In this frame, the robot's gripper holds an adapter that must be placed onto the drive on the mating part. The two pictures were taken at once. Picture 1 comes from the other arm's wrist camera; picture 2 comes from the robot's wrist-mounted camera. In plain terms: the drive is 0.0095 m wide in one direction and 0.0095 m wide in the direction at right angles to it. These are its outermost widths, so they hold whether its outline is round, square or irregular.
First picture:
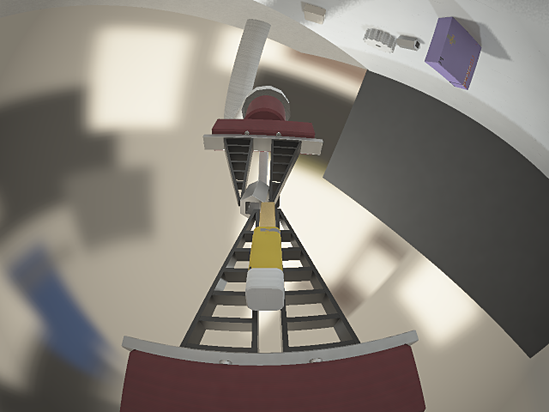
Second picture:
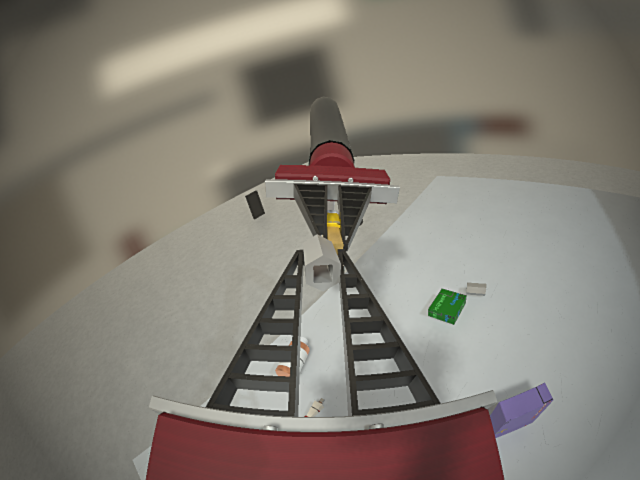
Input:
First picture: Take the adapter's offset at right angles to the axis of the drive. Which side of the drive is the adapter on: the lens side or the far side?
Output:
the far side
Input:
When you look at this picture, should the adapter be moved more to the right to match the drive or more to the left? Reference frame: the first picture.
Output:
right
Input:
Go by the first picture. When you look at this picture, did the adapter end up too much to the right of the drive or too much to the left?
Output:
left
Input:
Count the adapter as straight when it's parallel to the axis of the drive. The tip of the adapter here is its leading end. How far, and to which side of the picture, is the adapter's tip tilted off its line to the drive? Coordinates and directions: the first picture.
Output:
5.3° to the left
